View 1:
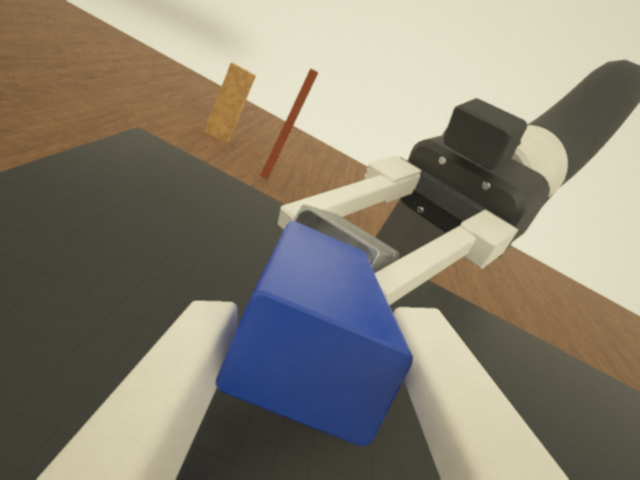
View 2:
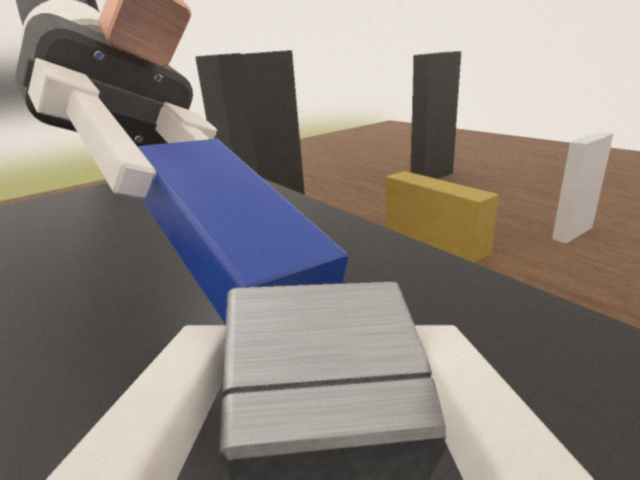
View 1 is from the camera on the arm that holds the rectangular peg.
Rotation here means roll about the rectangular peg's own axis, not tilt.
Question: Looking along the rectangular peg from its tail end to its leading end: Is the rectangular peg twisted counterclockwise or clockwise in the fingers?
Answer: Clockwise
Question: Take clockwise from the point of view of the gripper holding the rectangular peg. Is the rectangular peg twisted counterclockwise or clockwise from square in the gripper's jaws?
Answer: Clockwise
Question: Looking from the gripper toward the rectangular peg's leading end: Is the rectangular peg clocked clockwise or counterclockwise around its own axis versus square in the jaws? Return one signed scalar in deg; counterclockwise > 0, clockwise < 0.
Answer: -22
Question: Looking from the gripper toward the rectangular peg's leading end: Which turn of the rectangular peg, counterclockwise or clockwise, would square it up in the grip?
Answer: Counterclockwise
